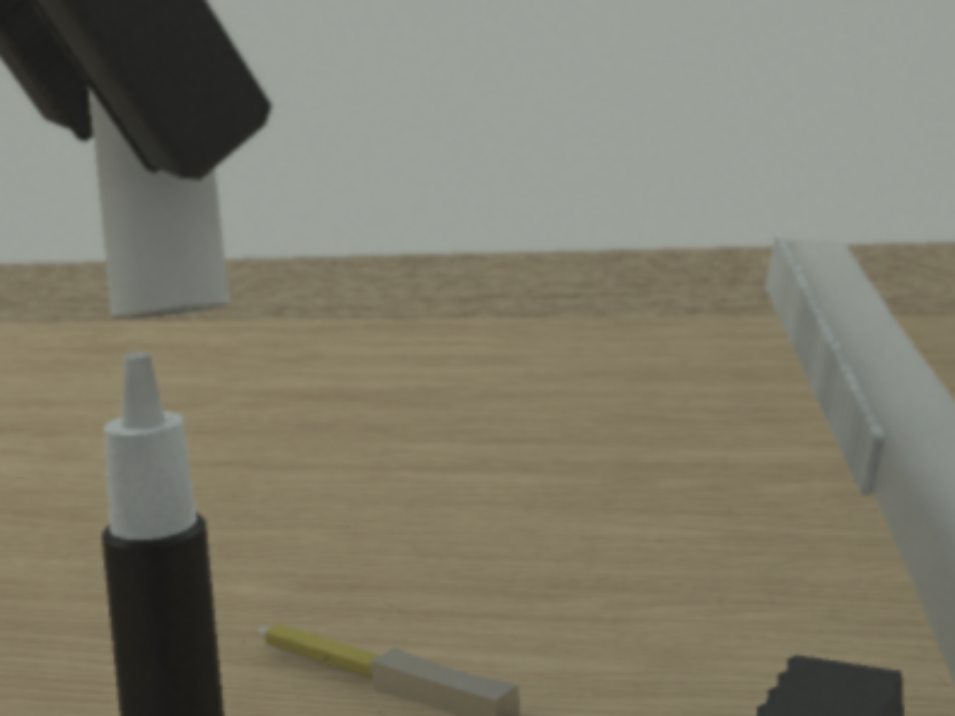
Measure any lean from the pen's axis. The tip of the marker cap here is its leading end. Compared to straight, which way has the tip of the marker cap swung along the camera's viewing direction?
Toward the camera
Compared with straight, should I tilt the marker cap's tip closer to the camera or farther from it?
Farther from the camera.
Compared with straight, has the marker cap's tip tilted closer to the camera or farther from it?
Closer to the camera.
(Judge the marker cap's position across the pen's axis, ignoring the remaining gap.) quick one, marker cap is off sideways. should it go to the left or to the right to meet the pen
to the left
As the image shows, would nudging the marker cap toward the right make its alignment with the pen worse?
Yes
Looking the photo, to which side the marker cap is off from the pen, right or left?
Right
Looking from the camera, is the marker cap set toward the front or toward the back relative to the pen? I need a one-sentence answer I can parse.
It is set toward the front.
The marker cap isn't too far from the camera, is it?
No, it isn't.
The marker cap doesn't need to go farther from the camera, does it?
Yes, it does.
